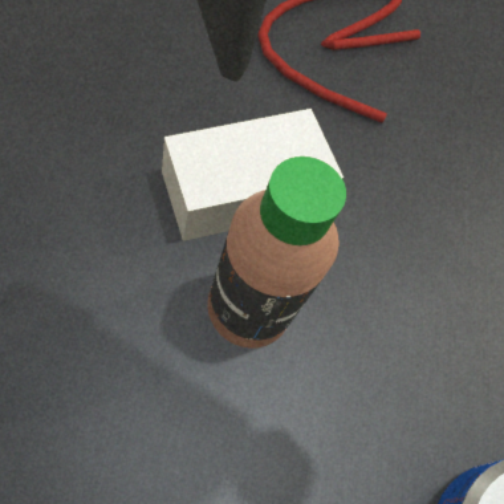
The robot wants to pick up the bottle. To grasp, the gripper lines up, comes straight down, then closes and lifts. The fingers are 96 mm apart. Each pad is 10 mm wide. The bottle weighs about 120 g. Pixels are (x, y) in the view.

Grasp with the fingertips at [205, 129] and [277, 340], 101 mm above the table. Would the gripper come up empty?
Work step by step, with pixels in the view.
Way in: clear.
The fingers overlap it by 2 mm from their tips.
They only catch its edge, so the first finger pushes it aside.
Answer: Yes
